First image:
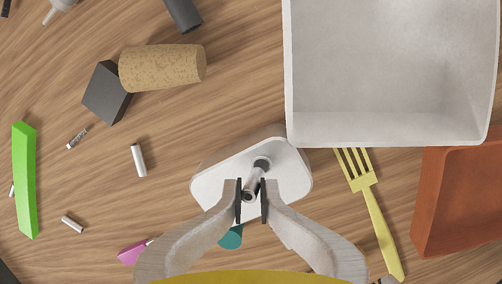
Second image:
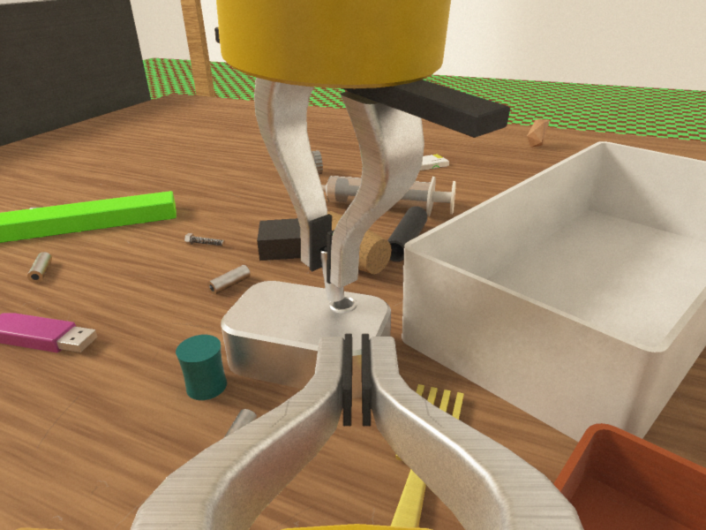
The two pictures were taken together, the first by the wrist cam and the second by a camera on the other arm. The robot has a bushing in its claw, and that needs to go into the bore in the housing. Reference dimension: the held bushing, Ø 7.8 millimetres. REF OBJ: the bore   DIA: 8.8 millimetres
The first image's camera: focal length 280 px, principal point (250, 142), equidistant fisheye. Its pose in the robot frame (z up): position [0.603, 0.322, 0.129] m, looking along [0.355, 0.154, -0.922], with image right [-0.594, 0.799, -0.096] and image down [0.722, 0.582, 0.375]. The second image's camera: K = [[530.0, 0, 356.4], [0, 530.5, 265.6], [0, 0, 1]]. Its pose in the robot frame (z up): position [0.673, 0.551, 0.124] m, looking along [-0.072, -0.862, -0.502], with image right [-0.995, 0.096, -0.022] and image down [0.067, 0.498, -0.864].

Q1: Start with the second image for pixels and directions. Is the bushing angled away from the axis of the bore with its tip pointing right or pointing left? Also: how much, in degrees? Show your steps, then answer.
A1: Tip at (335, 297)
10 mm back along its center line: (332, 276)
If it were straight, that would be at (334, 277)
The difference has a component of 1.9 px left
At about 2.35 px/mm, that's 1.9 / 2.35 = 0.8 mm
Its back end leans asin(0.8 / 10) = 5° that way, so its tip points right
Answer: right, 5°
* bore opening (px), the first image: (261, 166)
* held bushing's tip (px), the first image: (257, 173)
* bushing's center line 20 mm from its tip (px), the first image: (249, 193)
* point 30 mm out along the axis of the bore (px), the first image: (257, 197)
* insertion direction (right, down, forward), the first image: [0.10, -0.38, 0.92]
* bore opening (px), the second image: (343, 302)
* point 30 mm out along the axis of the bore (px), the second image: (340, 241)
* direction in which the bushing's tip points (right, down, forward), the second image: [0.11, 0.90, 0.43]
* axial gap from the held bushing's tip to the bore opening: 3.3 mm
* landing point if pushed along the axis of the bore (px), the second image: (336, 303)
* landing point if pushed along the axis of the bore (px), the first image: (258, 170)
